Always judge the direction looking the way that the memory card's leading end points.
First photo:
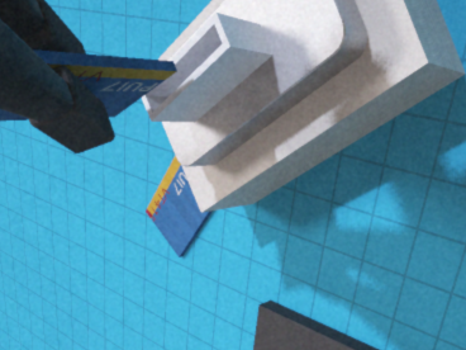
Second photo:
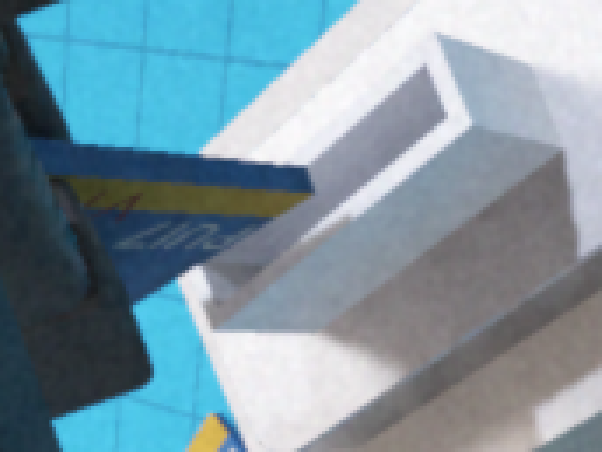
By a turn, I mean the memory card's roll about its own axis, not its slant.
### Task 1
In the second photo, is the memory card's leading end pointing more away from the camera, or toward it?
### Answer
Away
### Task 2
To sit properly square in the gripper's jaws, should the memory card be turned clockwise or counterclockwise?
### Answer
Counterclockwise
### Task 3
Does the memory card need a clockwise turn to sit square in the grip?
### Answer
No
